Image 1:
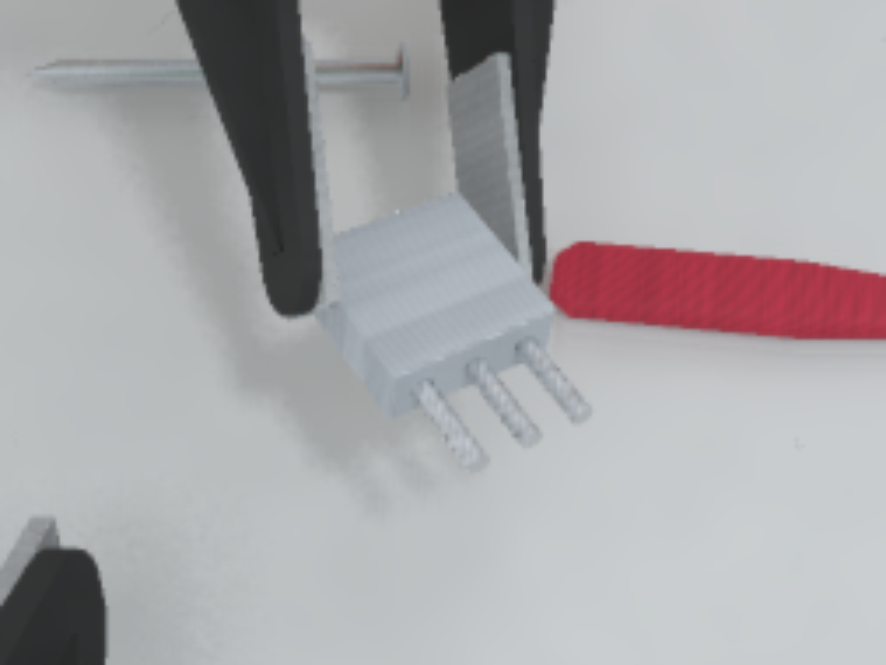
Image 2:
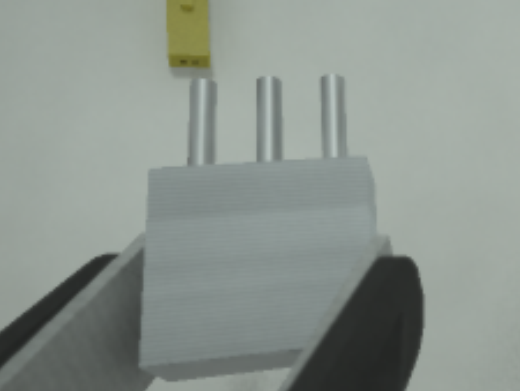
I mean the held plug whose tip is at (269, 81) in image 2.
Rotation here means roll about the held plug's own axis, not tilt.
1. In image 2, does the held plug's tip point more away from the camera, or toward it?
Away

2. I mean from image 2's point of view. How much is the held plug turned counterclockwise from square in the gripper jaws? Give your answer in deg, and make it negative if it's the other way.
-13

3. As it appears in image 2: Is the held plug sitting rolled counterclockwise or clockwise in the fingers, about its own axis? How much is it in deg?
Clockwise, 13°
